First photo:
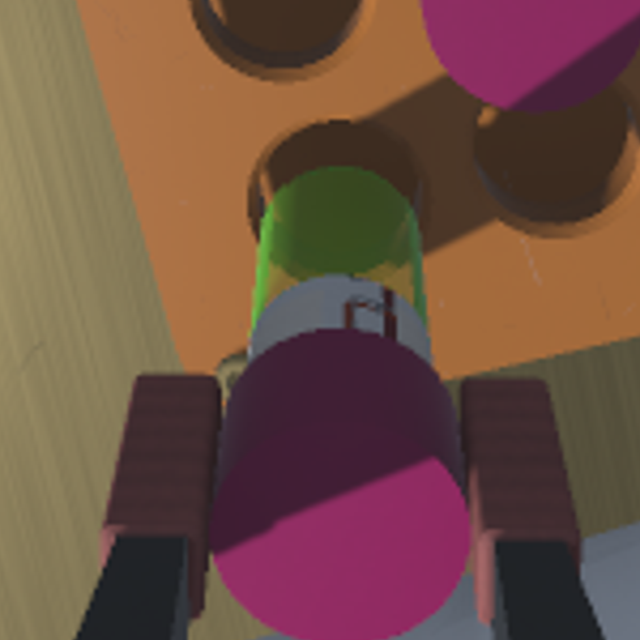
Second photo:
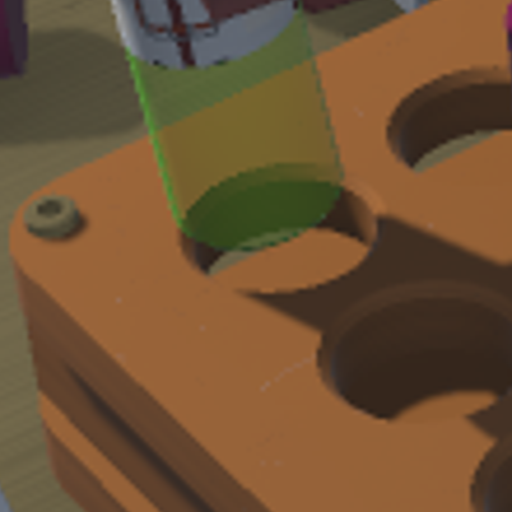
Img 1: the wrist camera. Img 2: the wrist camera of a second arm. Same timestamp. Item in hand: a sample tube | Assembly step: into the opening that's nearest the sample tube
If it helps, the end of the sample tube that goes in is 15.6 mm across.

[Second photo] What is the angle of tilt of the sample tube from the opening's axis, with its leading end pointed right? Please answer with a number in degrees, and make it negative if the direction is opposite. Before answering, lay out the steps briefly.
Leading end at (259, 198)
10 mm back along its center line: (235, 109)
If it were straight, that would be at (245, 106)
The difference has a component of 10.4 px left
At about 11.42 px/mm, that's 10.4 / 11.42 = 0.9 mm
Its rear end leans asin(0.9 / 10) = 5° that way, so its leading end points right
=> 5
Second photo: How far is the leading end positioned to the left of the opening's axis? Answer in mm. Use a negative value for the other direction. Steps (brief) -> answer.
Leading end at (259, 198), opening at (282, 225)
Gap along the axis ≈ 3.6 mm
Pushed straight in, it lands at (264, 231)
Its miss has a component of 19.0 px left
Scale that way ≈ 11.2 px/mm
Offset = 19.0 / 11.2 = 1.7 mm
=> 1.7
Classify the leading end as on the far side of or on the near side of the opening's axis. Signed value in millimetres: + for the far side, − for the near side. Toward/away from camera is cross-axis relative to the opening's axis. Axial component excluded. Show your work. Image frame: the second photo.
The second photo: leading end at (259, 198), opening at (282, 225)
The first photo: leading end at (339, 234), opening at (339, 202)
Let g be the gap along the axis, d the offset away from the second photo's camera, and s the offset to the right in the second photo
s ≈ -1.7 mm
In the second photo it looks 2.6 mm out along the axis: 0.8 g + 0.6 d = 2.6
In the first photo it looks 0.0 mm across the axis (right is positive): -0.97 d + 0.23 s = 0.0
Solving: g = 3.6 mm, d = -0.4 mm
=> -0.4
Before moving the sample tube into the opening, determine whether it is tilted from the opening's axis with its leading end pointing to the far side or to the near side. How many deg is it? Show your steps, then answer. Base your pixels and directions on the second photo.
Leading end at (259, 198)
10 mm back along its center line: (235, 109)
If it were straight, that would be at (245, 106)
The difference has a component of 1.3 px to the near side
At about 6.59 px/mm, that's 1.3 / 6.59 = 0.2 mm
Its rear end leans asin(0.2 / 10) = 1° that way, so its leading end points to the far side
=> Far side, 1°
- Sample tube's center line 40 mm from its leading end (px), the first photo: (340, 515)
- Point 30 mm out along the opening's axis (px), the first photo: (339, 352)
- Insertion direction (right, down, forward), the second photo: [0.12, 0.89, 0.43]
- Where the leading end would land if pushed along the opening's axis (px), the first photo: (339, 219)
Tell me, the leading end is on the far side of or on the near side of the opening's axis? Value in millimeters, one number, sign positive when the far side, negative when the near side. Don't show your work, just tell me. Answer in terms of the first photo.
1.8
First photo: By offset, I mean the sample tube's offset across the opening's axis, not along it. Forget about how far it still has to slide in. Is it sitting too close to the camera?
No
